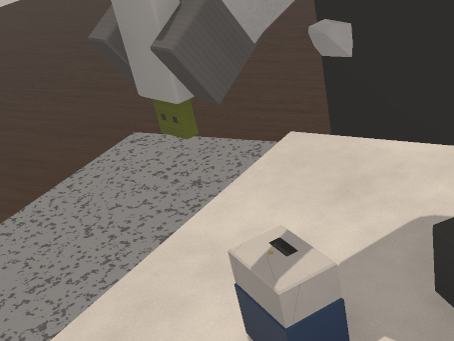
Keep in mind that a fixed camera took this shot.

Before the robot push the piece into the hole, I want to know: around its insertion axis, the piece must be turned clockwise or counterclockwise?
Clockwise

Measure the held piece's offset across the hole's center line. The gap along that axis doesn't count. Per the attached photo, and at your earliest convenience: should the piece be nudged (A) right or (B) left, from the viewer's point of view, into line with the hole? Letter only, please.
A

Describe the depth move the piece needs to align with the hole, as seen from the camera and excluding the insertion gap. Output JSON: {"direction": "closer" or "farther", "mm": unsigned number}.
{"direction": "farther", "mm": 10.2}
